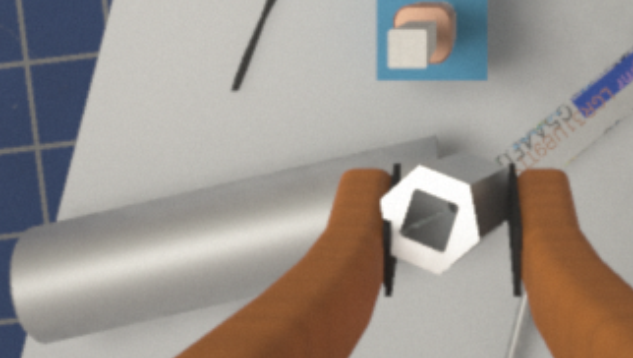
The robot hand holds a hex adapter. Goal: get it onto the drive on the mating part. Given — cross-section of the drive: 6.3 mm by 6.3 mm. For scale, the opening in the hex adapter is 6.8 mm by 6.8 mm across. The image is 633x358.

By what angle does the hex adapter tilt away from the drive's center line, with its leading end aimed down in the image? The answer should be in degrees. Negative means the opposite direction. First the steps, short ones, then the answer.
Leading end at (473, 196)
20 mm back along its center line: (434, 217)
If it were straight, that would be at (474, 228)
The difference has a component of 10.5 px up in the image
At about 7.55 px/mm, that's 10.5 / 7.55 = 1.4 mm
Its back end leans asin(1.4 / 20) = 4° that way, so its leading end points down in the image
=> 4
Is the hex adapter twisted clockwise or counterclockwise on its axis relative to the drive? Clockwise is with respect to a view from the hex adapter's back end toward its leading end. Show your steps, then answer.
Across its leading end, its midline runs from (433, 181) to (513, 212)
Matched to the drive, that would run from (431, 194) to (515, 198)
So it's rolled about 18° clockwise
=> clockwise
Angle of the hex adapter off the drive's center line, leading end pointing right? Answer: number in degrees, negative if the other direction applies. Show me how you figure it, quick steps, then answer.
Leading end at (473, 196)
20 mm back along its center line: (434, 217)
If it were straight, that would be at (474, 228)
The difference has a component of 39.2 px left
At about 7.57 px/mm, that's 39.2 / 7.57 = 5.2 mm
Its back end leans asin(5.2 / 20) = 15° that way, so its leading end points right
=> 15
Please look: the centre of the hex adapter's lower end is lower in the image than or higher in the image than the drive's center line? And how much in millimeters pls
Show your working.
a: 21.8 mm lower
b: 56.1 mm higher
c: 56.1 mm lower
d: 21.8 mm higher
Leading end at (473, 196), drive at (407, 48)
Gap along the axis ≈ 12.7 mm
Pushed straight on, it lands at (472, 180)
Its miss has a component of 131.4 px down in the image
Scale that way ≈ 6.04 px/mm
Offset = 131.4 / 6.04 = 21.8 mm
=> a
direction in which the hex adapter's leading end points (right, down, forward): [0.26, 0.06, 0.96]
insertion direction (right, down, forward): [0.00, -0.01, 1.00]
